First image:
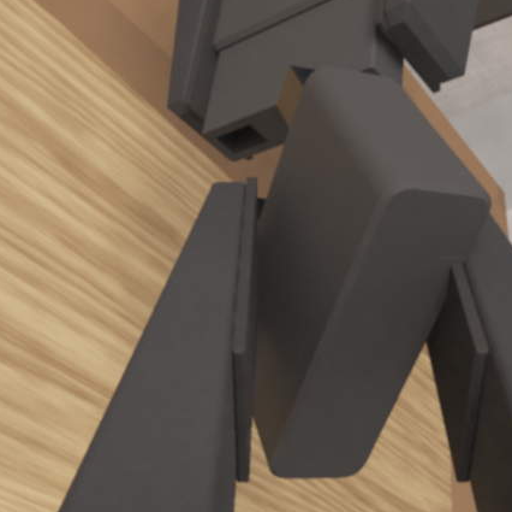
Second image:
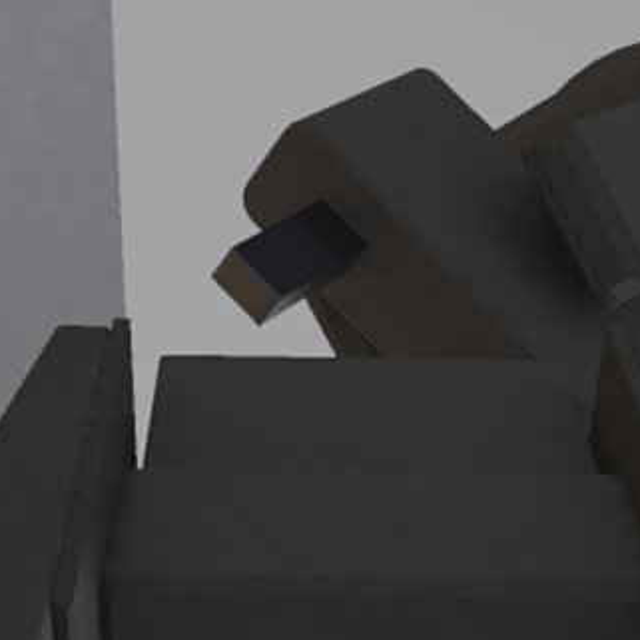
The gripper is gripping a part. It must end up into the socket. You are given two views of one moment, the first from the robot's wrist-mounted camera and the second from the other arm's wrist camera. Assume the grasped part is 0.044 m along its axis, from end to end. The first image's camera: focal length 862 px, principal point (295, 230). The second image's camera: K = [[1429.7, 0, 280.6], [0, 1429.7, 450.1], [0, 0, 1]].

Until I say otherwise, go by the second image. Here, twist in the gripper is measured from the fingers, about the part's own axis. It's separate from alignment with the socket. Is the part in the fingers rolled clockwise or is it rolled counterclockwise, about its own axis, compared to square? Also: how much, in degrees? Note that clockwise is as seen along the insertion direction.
Clockwise, 17°
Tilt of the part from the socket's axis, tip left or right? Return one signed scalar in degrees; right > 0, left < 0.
-30
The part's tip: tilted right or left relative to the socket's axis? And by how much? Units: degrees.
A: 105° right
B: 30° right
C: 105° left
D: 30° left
D
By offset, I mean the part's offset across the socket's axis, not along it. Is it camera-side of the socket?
No.
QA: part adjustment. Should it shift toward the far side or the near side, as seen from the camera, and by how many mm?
Near side, 1.5 mm
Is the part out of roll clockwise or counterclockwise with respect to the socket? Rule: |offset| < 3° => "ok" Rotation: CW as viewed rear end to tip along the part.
Counterclockwise
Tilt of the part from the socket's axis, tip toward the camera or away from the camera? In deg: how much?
Toward, 8°
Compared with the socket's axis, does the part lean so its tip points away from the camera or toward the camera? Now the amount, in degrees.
Toward, 8°
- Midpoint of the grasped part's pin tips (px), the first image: (273, 152)
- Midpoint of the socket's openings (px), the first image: (296, 118)
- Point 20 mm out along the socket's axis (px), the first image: (280, 228)
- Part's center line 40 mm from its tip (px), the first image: (362, 328)
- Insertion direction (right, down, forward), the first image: [0.11, -0.84, 0.52]
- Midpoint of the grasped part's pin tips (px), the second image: (329, 378)
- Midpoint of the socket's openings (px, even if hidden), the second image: (359, 402)
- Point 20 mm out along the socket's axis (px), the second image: (350, 293)
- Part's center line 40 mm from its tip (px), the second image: (512, 245)
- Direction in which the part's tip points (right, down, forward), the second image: [-0.52, 0.40, -0.76]
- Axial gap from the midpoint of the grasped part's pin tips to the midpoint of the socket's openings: 6.8 mm
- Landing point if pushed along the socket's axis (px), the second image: (331, 419)
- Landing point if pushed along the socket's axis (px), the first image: (278, 116)
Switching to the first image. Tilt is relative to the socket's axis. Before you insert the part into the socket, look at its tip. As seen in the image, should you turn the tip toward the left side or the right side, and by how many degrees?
The right side, 20 degrees
